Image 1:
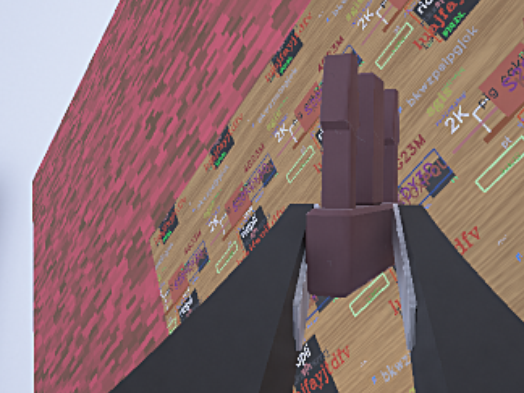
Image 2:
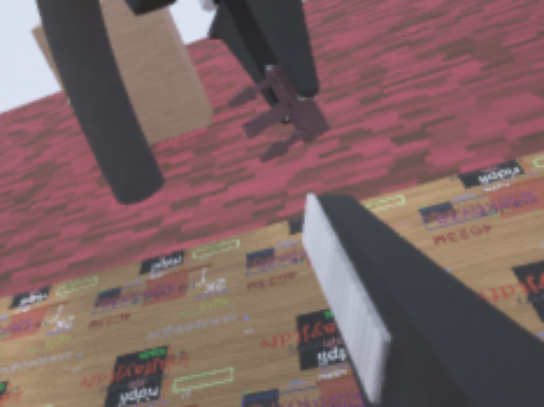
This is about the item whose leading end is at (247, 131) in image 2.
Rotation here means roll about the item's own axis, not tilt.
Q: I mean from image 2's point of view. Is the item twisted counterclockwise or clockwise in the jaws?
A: clockwise
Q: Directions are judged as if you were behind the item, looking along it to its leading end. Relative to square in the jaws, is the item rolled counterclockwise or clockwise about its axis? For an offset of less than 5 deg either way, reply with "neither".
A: counterclockwise
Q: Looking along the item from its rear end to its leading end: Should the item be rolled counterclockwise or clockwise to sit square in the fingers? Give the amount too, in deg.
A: clockwise, 21 deg
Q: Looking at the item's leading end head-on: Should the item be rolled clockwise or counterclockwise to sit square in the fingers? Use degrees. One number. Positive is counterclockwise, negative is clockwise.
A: 21
